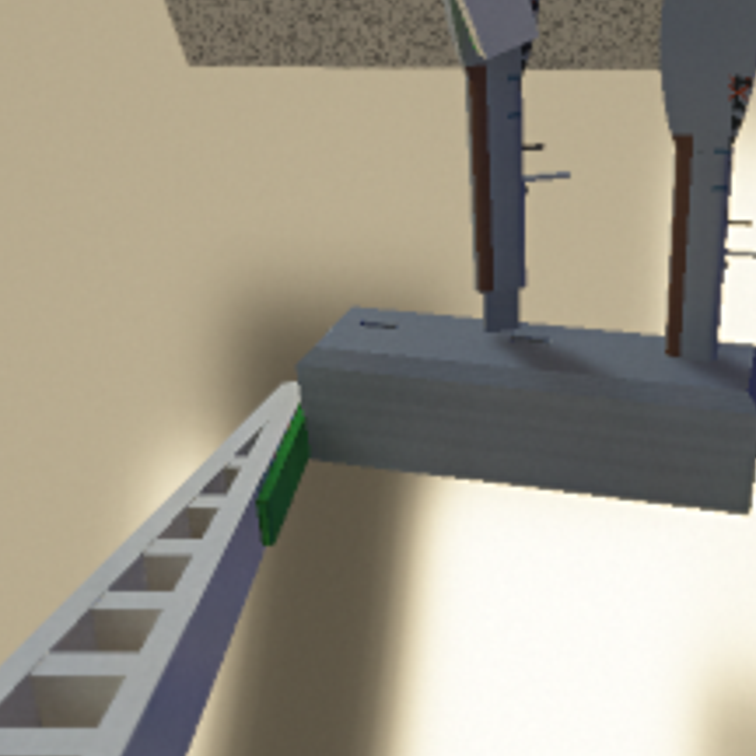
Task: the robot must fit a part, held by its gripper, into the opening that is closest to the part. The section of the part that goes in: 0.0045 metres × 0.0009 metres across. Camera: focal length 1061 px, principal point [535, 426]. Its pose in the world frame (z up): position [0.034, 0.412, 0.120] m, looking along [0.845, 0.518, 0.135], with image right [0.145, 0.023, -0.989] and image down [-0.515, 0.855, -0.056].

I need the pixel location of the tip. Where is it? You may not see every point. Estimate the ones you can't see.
[501, 329]
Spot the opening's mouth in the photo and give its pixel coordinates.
[529, 339]
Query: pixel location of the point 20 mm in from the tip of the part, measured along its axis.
[496, 176]
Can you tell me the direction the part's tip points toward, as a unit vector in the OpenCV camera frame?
[0.01, 0.86, 0.50]
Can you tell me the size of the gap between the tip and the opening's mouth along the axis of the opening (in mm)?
0.8 mm
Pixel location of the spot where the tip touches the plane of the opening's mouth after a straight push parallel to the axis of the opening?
[502, 335]
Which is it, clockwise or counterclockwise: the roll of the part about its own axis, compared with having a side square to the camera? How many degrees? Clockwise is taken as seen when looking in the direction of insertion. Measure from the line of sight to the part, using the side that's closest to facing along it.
Unclear from this view: somewhere between 25° clockwise and 21° counterclockwise. A closer look or another angle would help.
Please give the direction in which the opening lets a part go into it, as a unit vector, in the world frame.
[-0.02, 1.00, 0.01]
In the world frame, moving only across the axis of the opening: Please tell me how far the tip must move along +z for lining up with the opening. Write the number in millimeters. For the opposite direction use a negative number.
-3.7
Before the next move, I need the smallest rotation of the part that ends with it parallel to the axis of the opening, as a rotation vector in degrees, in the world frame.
[0, 0, 0]
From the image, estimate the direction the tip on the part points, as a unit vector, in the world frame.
[-0.02, 1.00, 0.01]
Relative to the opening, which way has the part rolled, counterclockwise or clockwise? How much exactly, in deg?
Hard to tell from this view: probably between 16° counterclockwise and 62° counterclockwise. A closer look or another angle would help.
